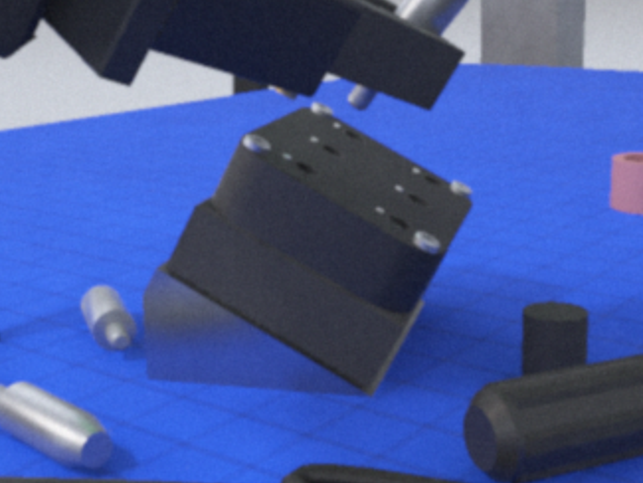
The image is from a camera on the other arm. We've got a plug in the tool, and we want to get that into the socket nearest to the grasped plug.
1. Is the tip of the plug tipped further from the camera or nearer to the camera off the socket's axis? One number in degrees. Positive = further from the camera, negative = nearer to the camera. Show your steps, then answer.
If it were straight, the plug would be seen about 78° from end-on
It's seen about 72° from end-on
Its tail end leans 78 - 72 = 6° nearer to the camera, so its tip points further from the camera
Answer: 6

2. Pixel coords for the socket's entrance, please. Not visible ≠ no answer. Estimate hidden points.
(306, 168)

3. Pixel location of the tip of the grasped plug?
(354, 105)

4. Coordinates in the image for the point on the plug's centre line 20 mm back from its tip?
(403, 42)

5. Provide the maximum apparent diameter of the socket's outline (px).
24

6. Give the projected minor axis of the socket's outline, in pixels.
7

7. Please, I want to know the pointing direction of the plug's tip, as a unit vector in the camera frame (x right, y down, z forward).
[-0.58, 0.71, 0.41]

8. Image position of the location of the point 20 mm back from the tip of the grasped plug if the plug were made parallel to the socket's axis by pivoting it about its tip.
(392, 33)

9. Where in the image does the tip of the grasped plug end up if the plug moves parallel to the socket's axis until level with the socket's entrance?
(318, 175)
